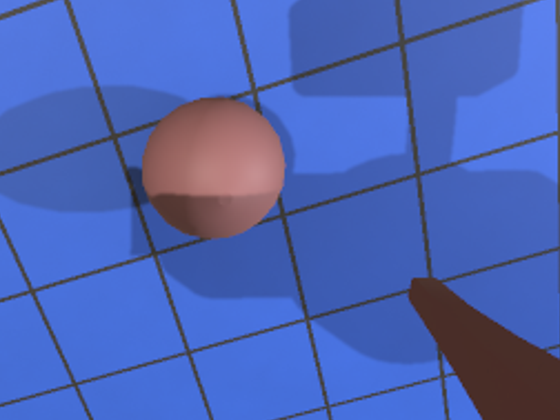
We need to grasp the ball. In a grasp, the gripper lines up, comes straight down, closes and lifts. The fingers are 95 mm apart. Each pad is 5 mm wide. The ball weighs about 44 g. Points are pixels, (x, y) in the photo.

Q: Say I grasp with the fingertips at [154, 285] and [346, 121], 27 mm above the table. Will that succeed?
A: No
